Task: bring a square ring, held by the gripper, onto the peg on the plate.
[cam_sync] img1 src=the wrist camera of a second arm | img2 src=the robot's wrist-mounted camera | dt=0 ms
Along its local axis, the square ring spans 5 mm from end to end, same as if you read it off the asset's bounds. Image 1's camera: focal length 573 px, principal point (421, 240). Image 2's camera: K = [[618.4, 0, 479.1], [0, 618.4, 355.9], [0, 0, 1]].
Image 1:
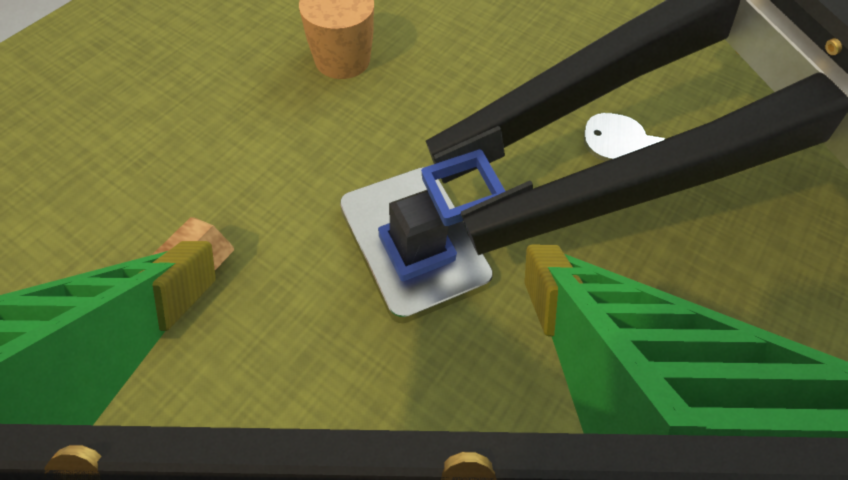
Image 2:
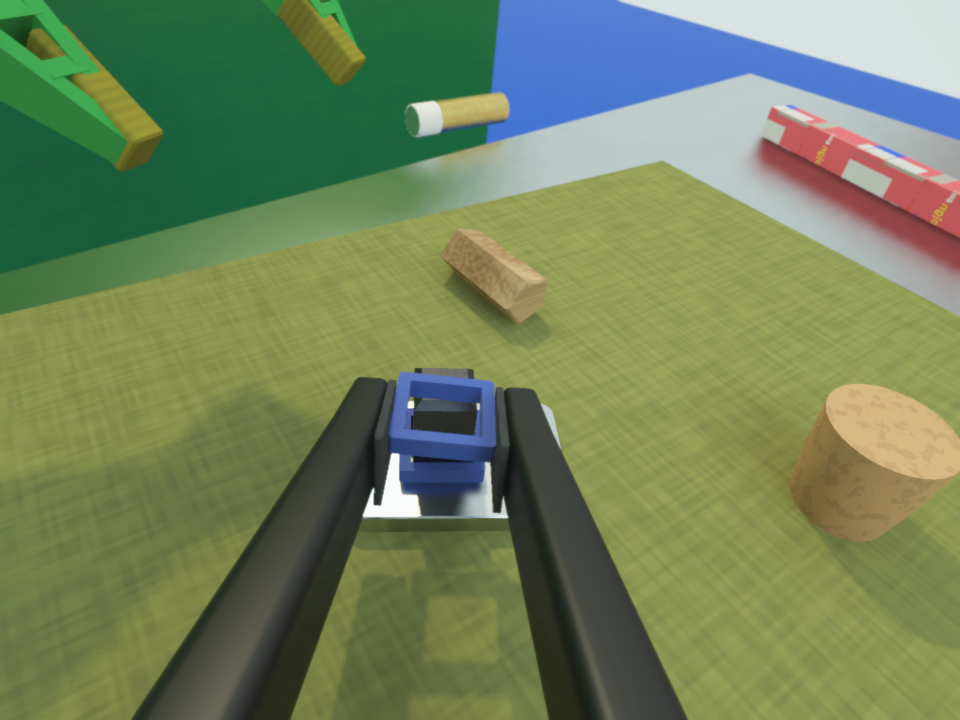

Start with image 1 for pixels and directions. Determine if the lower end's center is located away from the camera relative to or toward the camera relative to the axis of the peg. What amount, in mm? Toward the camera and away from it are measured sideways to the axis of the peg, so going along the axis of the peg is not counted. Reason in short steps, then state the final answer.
Image 1: lower end at (463, 191), peg at (418, 209)
Image 2: lower end at (443, 423), peg at (445, 383)
Let g be the gap along the axis, d the offset away from image 1's camera, and s the offset to the right in image 1
s ≈ 15.1 mm
In image 1 it looks 7.1 mm out along the axis: 0.57 g + 0.82 d - 0.05 s = 7.1
In image 2 it looks -9.5 mm out along the axis: 0.73 g - 0.31 d - 0.61 s = -9.5
Solving: g = 2.8 mm, d = 7.6 mm
=> Away, 7.6 mm

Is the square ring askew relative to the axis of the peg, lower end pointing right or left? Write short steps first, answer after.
Lower end at (463, 191)
10 mm back along its center line: (463, 173)
If it were straight, that would be at (466, 174)
The difference has a component of 2.8 px left
At about 2.93 px/mm, that's 2.8 / 2.93 = 1.0 mm
Its top leans asin(1.0 / 10) = 6° that way, so its lower end points right
=> Right

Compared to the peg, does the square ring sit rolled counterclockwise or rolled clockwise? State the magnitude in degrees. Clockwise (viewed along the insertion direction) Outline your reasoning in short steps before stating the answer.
Across its lower end, its midline runs from (432, 202) to (493, 181)
Matched to the peg, that would run from (433, 203) to (492, 179)
So it's rolled about 4° clockwise
=> Clockwise, 4°

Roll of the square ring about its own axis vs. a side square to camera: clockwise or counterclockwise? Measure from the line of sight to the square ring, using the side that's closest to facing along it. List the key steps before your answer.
Across its lower end, its midline runs from (432, 202) to (493, 181)
Square to the camera, that would run from (430, 191) to (496, 191)
So it's rolled about 23° counterclockwise
=> Counterclockwise
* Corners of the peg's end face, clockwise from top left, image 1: (396, 202), (427, 191), (441, 216), (410, 228)
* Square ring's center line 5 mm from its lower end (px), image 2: (445, 407)
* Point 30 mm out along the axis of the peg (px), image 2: (452, 288)
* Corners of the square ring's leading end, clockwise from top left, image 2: (398, 387), (491, 397), (492, 464), (387, 454)
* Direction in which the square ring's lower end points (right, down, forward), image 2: [-0.13, 0.81, 0.58]
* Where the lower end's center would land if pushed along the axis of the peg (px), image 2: (442, 431)
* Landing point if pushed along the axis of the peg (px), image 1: (462, 196)
